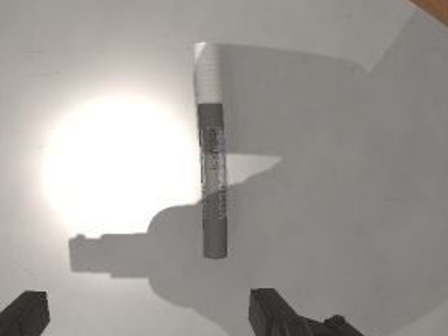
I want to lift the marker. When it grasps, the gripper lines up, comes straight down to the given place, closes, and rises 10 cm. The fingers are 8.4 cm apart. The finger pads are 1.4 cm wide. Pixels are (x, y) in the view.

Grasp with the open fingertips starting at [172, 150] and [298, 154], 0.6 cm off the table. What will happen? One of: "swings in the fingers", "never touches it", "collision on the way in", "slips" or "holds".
holds
